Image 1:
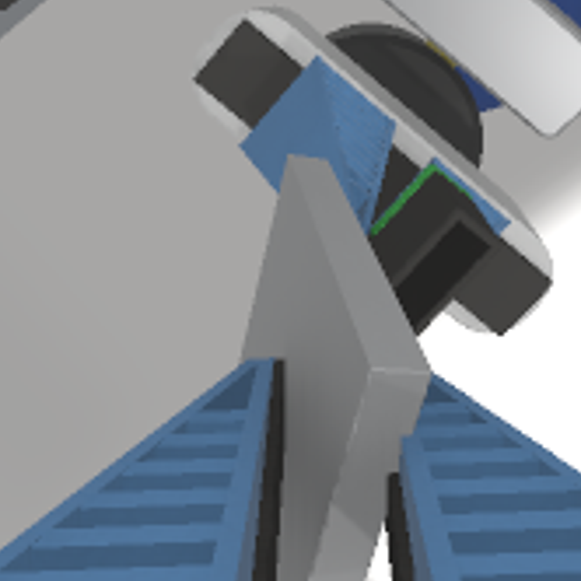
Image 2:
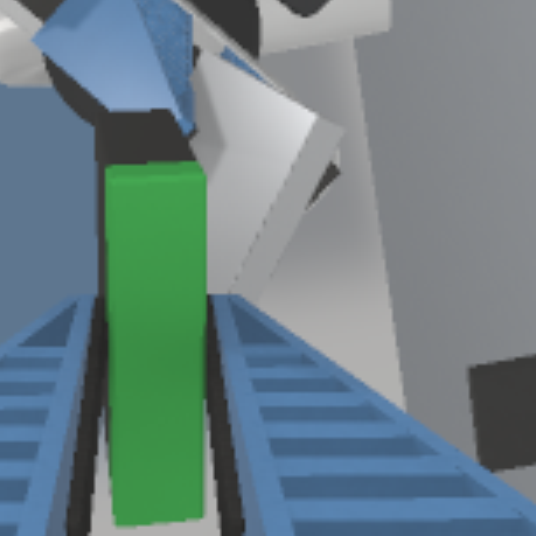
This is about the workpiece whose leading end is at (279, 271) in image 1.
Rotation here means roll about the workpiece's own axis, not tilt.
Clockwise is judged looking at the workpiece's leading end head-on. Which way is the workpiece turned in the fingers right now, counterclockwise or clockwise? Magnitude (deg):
15° counterclockwise

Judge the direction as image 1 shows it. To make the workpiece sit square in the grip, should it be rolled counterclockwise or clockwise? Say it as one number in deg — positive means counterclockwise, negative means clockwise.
+15
